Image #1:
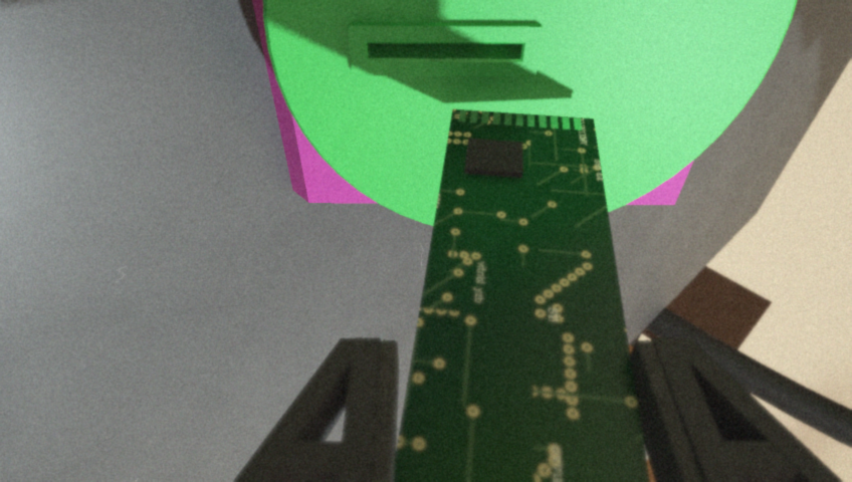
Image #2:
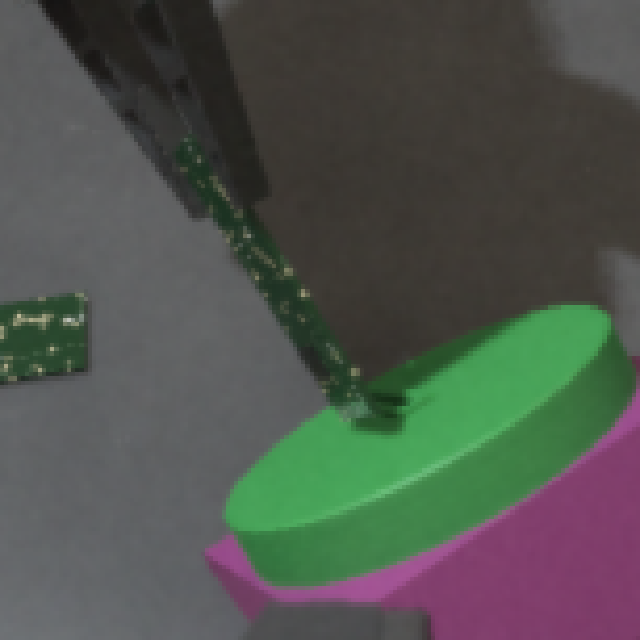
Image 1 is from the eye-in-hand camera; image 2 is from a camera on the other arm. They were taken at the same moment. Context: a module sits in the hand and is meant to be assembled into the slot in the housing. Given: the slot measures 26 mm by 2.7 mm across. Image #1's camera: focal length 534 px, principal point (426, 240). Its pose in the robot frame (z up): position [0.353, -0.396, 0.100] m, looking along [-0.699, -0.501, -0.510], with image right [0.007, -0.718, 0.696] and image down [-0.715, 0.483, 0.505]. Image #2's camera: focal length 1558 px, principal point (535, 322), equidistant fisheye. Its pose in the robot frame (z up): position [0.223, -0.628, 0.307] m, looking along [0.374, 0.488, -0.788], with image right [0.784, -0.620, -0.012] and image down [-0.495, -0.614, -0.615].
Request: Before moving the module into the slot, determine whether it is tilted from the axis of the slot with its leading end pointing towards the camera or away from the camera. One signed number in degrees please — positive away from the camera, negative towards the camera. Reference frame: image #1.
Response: -1
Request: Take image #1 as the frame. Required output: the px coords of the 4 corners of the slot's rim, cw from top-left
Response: (367, 43), (522, 44), (520, 60), (368, 59)
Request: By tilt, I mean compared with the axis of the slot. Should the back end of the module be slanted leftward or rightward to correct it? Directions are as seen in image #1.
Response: It should be slanted rightward.
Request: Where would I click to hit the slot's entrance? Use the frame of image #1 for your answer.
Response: (444, 52)
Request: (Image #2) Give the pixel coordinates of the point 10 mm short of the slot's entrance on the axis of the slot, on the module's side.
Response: (366, 357)
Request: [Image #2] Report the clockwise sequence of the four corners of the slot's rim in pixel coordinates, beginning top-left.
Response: (362, 398), (372, 391), (416, 398), (405, 405)
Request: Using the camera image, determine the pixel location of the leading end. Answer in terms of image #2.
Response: (362, 417)
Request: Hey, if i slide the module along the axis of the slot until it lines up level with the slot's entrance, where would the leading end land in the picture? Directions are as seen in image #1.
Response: (519, 108)
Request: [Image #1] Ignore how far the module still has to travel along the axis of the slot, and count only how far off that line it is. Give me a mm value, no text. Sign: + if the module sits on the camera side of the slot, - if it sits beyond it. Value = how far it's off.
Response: -13.6
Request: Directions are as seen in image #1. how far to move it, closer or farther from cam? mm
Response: closer, 13.6 mm
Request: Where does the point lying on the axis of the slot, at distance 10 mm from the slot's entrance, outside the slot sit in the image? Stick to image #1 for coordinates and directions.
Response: (446, 80)
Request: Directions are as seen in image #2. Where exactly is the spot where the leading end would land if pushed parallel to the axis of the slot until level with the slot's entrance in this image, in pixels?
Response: (369, 429)
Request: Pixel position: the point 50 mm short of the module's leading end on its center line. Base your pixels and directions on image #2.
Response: (227, 206)
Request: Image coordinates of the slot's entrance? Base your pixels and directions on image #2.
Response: (388, 398)
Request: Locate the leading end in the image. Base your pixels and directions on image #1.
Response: (521, 116)
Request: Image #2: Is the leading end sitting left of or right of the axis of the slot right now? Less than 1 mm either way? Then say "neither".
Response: Left
